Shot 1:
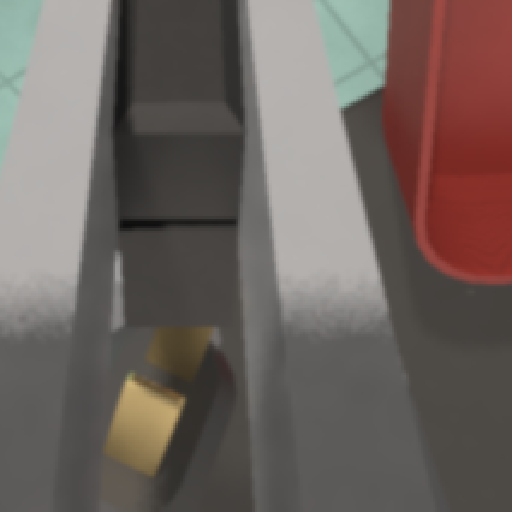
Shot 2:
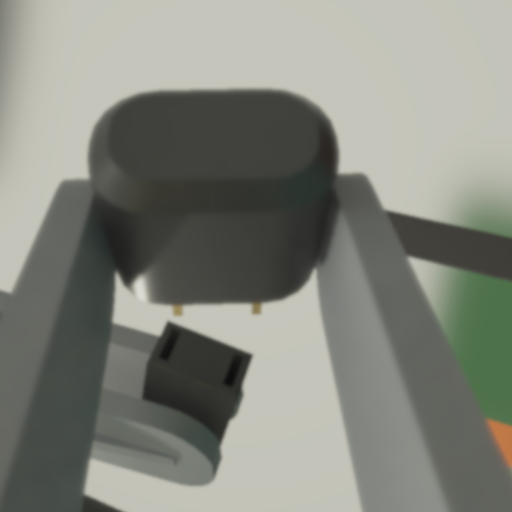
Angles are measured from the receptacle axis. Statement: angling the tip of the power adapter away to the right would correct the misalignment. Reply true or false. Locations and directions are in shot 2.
false
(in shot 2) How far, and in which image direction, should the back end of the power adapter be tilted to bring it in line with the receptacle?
6° to the right
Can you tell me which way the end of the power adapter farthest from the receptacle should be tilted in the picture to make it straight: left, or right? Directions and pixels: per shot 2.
Right
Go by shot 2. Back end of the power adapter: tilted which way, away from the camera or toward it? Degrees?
Toward the camera, 11°
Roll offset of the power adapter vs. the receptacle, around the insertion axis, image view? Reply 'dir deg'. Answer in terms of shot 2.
ccw 22
